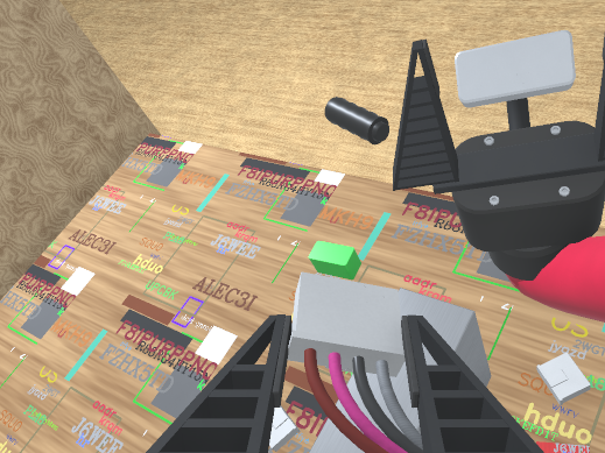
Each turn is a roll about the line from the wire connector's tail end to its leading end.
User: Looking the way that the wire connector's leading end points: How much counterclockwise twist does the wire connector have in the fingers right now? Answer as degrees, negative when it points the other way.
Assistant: -14.1
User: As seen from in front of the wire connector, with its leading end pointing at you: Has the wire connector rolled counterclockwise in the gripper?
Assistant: yes
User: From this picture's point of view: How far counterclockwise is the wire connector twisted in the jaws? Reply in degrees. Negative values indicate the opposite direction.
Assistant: -14.1
